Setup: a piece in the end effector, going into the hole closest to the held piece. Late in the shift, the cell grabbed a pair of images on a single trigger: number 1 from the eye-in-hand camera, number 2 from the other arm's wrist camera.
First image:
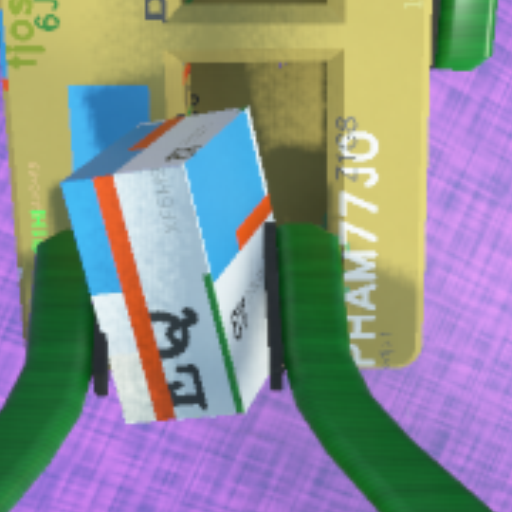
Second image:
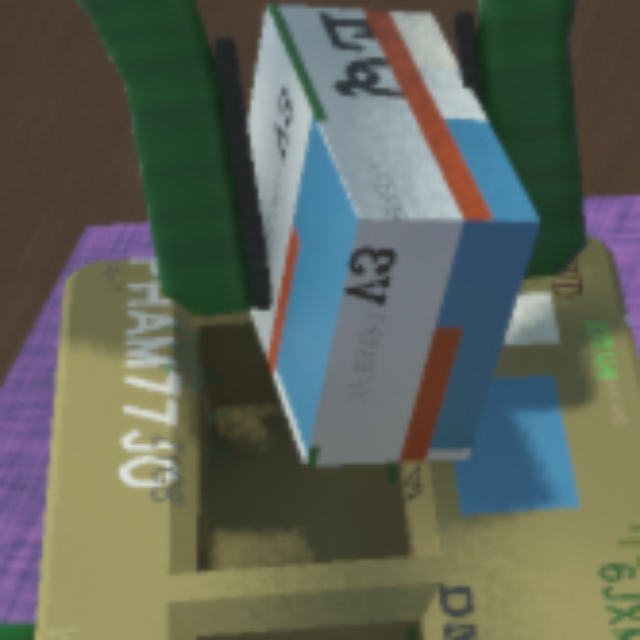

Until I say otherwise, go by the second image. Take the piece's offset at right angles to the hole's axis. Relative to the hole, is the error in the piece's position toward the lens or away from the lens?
Away from the lens
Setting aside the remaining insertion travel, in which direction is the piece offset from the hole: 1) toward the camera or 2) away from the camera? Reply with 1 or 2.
2
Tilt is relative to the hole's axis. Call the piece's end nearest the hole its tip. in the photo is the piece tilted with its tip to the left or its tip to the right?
left
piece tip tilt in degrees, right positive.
-13
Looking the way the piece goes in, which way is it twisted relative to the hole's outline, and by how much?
Counterclockwise, 12°
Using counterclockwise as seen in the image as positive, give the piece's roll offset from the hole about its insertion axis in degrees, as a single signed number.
12
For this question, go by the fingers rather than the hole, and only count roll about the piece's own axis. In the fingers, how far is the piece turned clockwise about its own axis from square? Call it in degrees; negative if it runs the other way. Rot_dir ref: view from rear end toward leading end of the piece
-12
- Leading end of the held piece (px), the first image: (219, 225)
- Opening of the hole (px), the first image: (256, 191)
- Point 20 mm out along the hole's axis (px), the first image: (249, 248)
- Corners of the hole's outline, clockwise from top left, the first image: (181, 66), (327, 65), (327, 308), (190, 308)
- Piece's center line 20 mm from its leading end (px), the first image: (165, 286)
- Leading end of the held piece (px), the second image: (343, 351)
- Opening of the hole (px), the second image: (297, 416)
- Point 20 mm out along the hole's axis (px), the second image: (277, 220)
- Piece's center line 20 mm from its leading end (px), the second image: (389, 149)
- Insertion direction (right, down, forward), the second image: [-0.01, 0.65, 0.76]
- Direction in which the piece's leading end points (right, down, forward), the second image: [-0.24, 0.65, 0.72]
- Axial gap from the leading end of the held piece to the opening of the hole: 4.4 mm
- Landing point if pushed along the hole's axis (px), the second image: (346, 390)
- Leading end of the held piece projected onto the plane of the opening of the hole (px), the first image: (222, 213)
